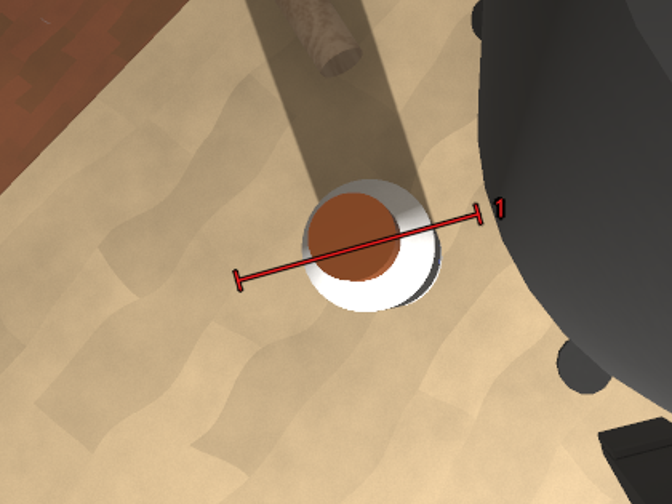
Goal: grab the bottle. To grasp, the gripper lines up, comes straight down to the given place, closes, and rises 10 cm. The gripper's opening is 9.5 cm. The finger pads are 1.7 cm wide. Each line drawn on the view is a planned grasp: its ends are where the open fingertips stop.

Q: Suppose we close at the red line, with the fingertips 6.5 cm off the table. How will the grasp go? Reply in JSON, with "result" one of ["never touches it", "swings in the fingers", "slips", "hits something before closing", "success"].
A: {"result": "success"}
